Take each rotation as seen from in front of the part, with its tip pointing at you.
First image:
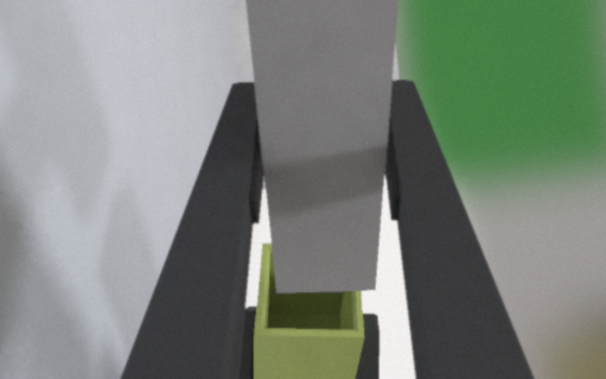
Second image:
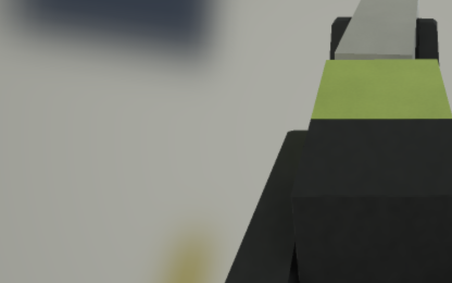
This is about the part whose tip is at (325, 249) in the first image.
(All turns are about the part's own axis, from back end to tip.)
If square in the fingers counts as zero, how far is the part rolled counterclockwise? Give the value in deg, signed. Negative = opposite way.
0.0
